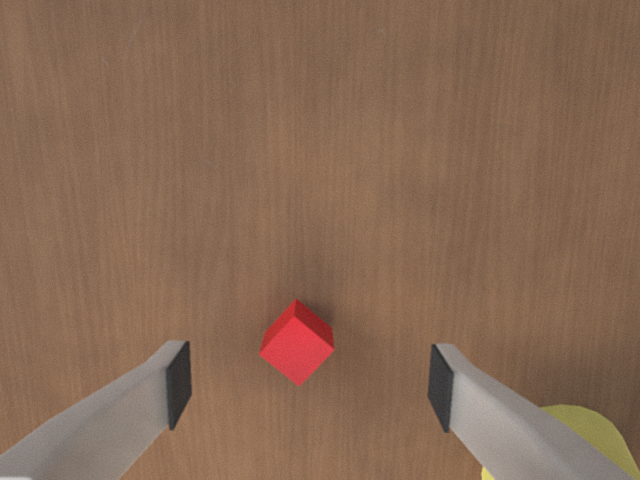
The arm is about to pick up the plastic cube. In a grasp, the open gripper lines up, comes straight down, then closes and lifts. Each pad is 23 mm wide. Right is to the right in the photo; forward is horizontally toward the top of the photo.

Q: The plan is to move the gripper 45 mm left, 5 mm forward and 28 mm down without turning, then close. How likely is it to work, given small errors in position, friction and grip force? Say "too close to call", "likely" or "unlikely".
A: unlikely

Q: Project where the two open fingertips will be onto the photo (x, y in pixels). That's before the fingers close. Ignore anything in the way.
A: [106, 327] and [313, 330]

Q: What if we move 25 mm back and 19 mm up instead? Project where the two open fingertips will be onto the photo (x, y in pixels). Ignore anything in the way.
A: [180, 457] and [439, 459]

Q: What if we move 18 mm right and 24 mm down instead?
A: [248, 341] and [456, 344]
